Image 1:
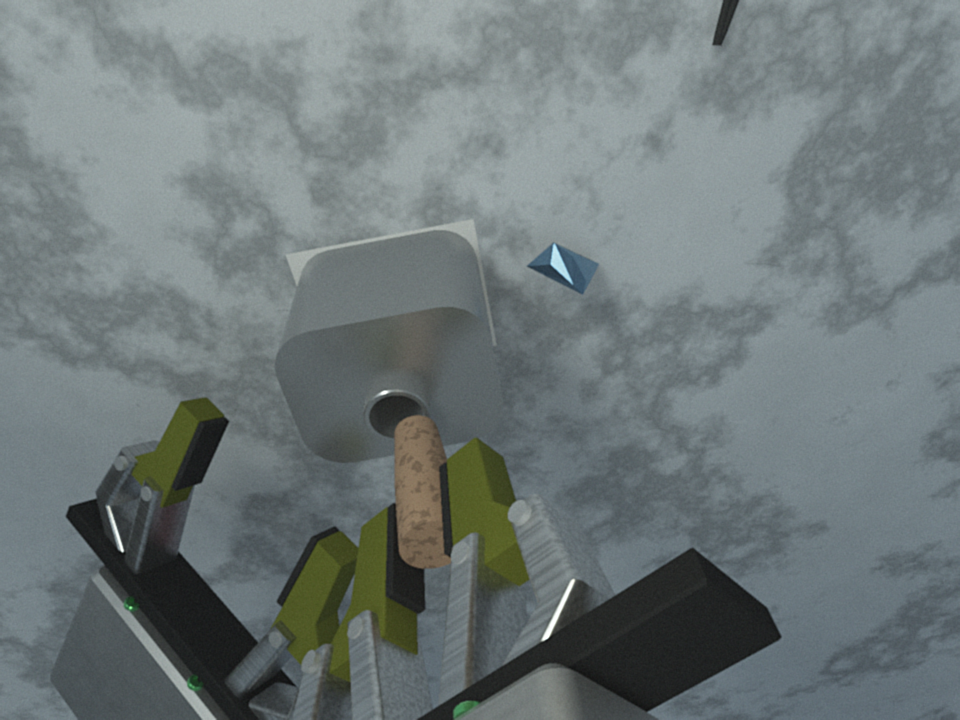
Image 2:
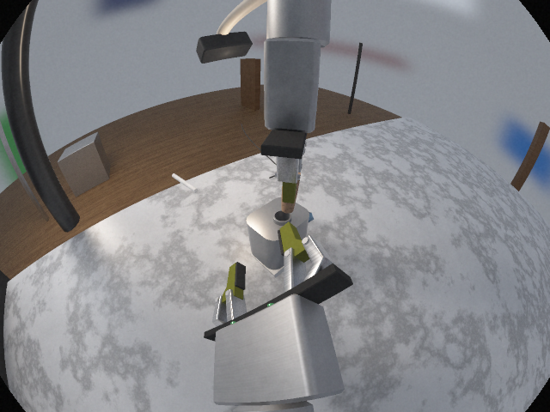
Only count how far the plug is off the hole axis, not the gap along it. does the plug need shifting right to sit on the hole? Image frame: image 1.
no

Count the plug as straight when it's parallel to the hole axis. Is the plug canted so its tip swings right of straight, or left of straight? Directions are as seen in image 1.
Left
